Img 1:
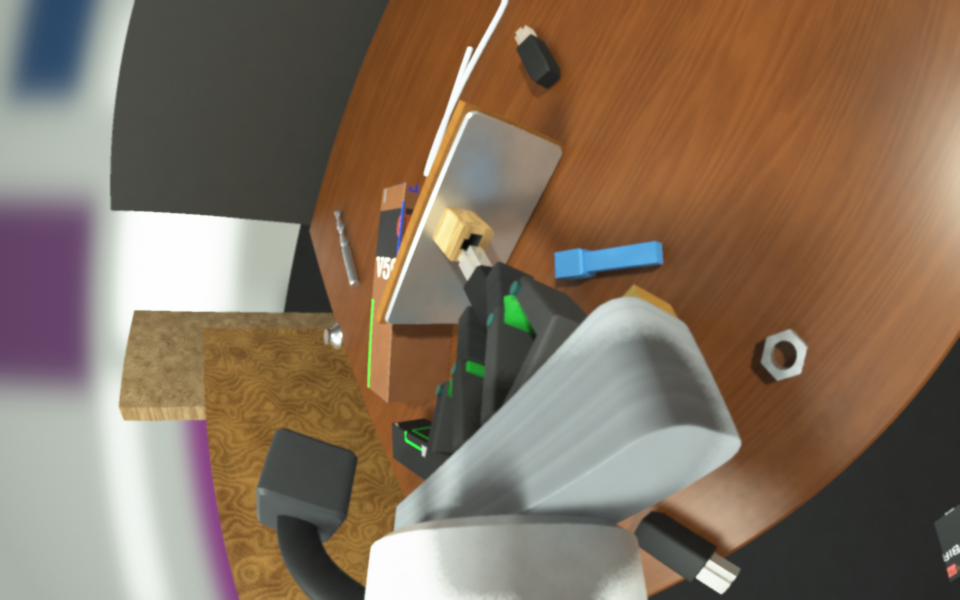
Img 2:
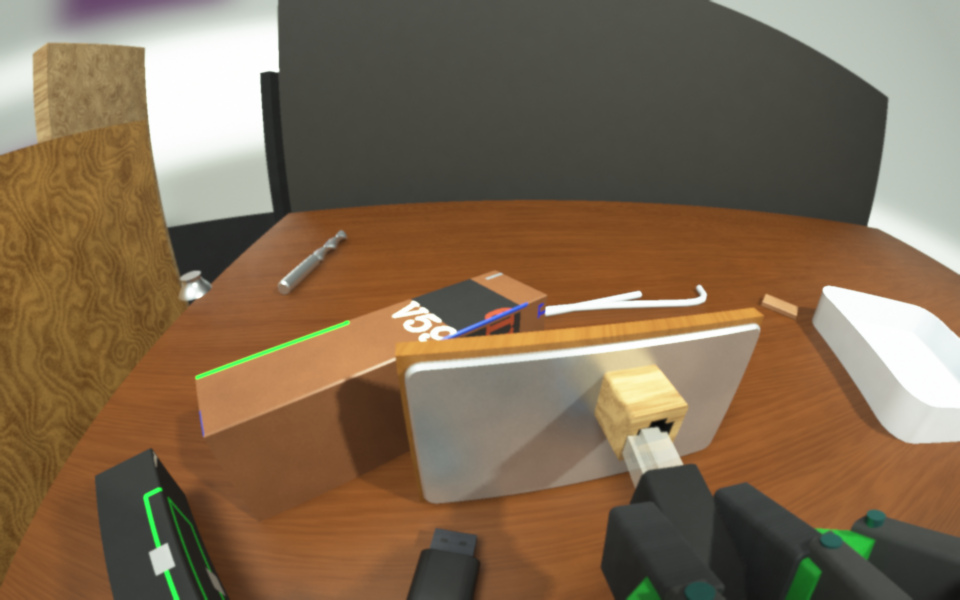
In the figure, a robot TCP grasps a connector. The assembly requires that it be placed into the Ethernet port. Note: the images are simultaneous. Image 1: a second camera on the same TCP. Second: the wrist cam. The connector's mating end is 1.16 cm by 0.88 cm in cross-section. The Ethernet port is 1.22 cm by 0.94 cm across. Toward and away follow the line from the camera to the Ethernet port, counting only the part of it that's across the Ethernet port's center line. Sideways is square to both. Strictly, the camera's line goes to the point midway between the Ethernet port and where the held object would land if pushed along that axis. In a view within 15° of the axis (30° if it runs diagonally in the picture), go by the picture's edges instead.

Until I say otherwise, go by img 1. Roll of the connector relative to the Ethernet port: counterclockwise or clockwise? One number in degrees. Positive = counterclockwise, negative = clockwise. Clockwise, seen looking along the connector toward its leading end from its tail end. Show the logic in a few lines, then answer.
Across its leading end, its midline runs from (464, 264) to (475, 246)
Matched to the Ethernet port, that would run from (464, 264) to (475, 246)
So it's rolled about 0°
=> 0
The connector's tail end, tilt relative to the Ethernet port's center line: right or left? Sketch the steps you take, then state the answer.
Leading end at (470, 255)
10 mm back along its center line: (477, 270)
If it were straight, that would be at (480, 267)
The difference has a component of 3.6 px left
At about 2.23 px/mm, that's 3.6 / 2.23 = 1.6 mm
Its tail end leans asin(1.6 / 10) = 9° that way, so its leading end points right
=> Left
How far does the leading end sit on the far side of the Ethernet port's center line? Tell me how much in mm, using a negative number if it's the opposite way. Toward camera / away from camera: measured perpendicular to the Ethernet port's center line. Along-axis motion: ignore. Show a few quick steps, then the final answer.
Img 1: leading end at (470, 255), Ethernet port at (471, 245)
Img 2: leading end at (644, 442), Ethernet port at (653, 434)
Let g be the gap along the axis, d the offset away from img 1's camera, and s the offset to the right in img 1
s ≈ -3.8 mm
In img 1 it looks 3.0 mm out along the axis: 0.7 g + 0.71 d + 0.01 s = 3.0
In img 2 it looks -3.3 mm across the axis (right is positive): -0.93 d + 0.36 s = -3.3
Solving: g = 2.2 mm, d = 2.1 mm
=> 2.1
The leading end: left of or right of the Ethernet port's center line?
Left
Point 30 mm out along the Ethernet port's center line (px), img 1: (505, 283)
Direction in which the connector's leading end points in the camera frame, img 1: [-0.37, -0.73, 0.58]
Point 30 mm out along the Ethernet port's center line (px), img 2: (706, 519)
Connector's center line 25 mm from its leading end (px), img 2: (675, 515)
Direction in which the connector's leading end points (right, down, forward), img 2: [0.00, -0.42, 0.91]
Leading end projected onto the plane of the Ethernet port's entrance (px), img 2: (640, 436)
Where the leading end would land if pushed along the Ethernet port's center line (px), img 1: (467, 253)
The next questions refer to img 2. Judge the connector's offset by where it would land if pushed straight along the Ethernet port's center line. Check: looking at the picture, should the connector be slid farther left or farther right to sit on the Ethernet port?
Farther right
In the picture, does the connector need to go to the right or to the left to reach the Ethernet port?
It needs to go to the right.
